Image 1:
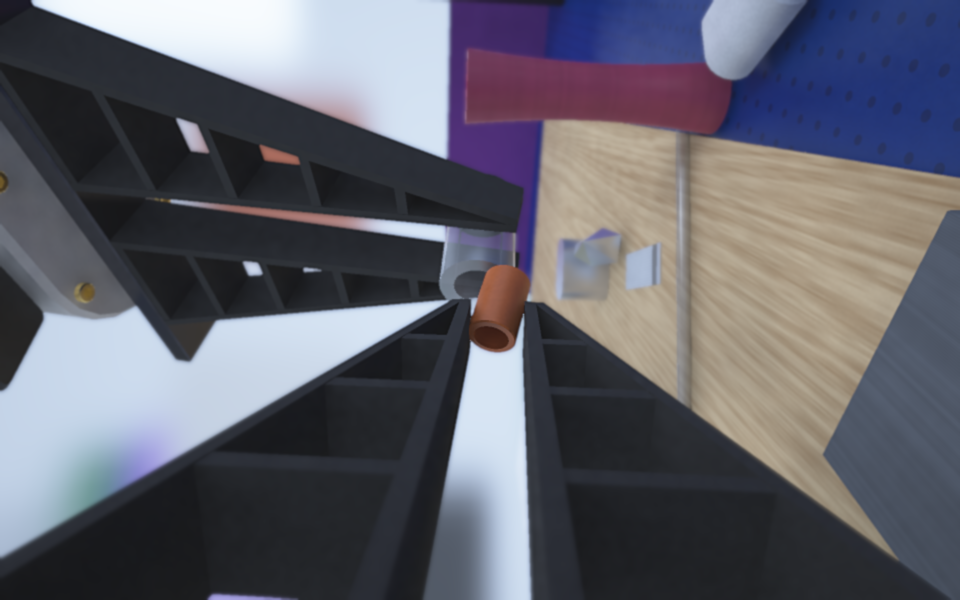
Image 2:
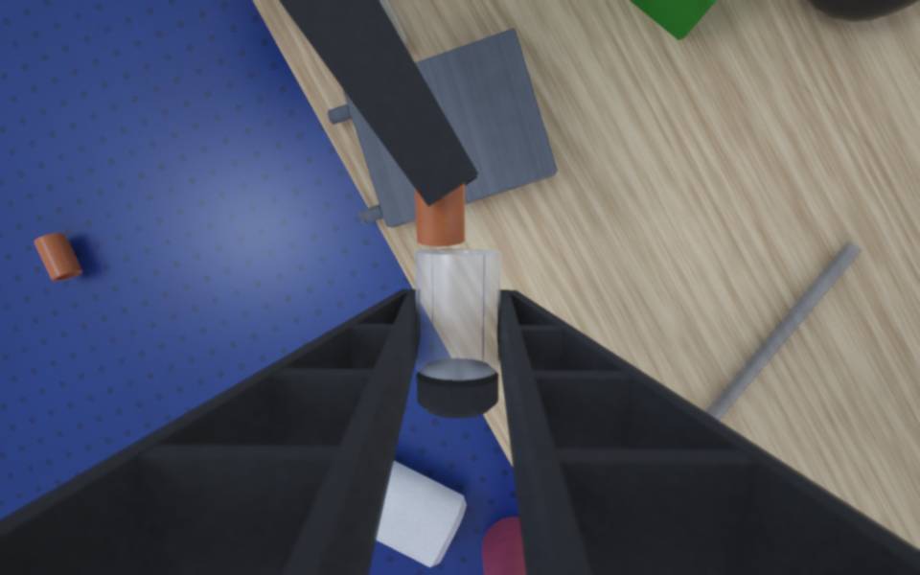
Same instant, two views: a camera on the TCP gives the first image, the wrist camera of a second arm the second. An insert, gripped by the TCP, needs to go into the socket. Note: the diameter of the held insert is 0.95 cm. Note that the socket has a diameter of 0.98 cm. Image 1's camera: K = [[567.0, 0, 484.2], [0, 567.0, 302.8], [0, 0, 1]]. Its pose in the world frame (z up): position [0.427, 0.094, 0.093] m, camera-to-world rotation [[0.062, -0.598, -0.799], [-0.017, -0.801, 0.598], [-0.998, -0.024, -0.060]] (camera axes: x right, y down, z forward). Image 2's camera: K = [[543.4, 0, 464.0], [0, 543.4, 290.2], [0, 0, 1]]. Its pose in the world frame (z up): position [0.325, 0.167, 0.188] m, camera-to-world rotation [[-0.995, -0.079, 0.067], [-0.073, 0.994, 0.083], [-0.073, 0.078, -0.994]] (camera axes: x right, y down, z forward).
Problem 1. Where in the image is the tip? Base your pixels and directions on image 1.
[507, 282]

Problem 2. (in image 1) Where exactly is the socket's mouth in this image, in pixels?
[476, 286]

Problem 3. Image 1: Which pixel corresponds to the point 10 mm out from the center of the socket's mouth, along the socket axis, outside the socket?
[474, 323]

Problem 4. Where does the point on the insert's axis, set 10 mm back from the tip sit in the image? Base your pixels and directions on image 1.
[496, 319]

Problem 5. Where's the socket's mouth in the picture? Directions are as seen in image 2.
[458, 251]

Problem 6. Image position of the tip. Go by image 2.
[441, 240]

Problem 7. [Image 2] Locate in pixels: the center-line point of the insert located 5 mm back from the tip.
[440, 215]

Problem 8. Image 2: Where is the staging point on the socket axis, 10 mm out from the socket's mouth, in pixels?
[458, 196]

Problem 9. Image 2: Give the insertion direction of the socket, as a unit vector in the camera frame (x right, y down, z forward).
[-0.01, 0.99, 0.15]

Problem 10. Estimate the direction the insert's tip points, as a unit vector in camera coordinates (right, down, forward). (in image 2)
[0.01, 0.94, 0.33]

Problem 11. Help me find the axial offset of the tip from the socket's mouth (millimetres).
2

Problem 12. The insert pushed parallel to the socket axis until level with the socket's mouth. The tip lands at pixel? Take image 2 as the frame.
[441, 249]

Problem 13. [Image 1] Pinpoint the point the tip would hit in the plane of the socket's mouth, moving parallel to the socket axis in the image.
[508, 275]

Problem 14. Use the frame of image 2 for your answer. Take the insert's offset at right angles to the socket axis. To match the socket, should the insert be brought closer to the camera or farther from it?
Closer

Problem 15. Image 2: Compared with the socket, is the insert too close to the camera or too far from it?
Too far

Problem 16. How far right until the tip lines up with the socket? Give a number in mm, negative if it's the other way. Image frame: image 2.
+3

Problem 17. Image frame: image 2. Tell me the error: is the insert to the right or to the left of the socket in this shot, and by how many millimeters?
To the left, 3 millimeters

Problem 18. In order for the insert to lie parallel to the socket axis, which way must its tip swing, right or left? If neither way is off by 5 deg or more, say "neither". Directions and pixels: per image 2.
neither

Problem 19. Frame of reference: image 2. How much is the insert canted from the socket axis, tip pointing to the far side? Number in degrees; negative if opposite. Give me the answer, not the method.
+11.0

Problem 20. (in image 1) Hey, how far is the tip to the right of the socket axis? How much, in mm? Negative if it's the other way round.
+6

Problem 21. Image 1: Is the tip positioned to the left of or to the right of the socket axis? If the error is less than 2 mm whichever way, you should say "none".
right
